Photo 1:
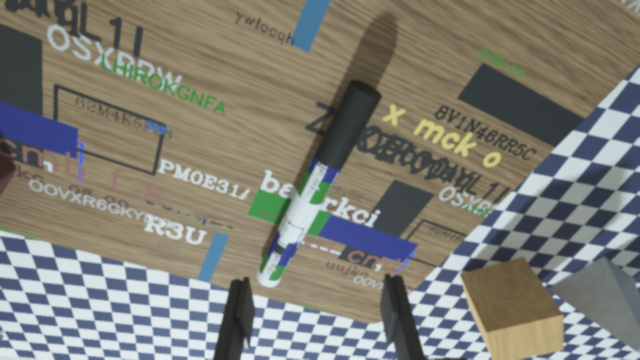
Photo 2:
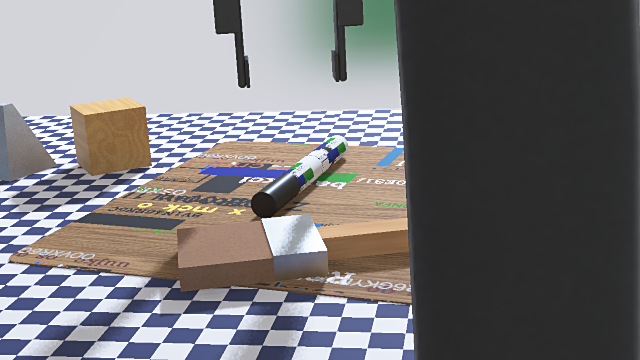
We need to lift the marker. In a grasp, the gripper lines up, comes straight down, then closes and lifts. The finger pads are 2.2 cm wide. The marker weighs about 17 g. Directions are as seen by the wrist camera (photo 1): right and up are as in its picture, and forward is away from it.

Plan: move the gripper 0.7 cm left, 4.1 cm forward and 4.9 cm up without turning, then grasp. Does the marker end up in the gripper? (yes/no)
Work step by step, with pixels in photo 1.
Open fingertips: (256, 175) and (355, 173)
Their height above the table: 0.6 cm
Way in: clear.
The fingers overlap it by 1.0 cm from their tips.
Width at the pads: 2.3 cm
Once gripped, the pads press on it head-on.
Weight: about 17 g
Center of mass: (307, 200), 2.0 cm horizontally from the middle of where it's gripped
The pads can hold that.
Answer: yes

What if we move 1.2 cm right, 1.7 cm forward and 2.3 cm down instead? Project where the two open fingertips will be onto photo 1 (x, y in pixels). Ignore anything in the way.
(285, 330) and (400, 327)

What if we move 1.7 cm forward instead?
(260, 280) and (375, 278)

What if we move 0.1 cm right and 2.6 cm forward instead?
(266, 274) and (374, 272)

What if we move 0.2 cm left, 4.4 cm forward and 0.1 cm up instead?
(266, 264) and (363, 261)

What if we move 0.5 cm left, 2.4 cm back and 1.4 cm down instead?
(222, 358) and (379, 354)

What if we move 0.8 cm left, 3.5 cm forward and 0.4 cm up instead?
(250, 262) and (353, 260)

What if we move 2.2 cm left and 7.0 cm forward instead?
(240, 254) and (325, 252)
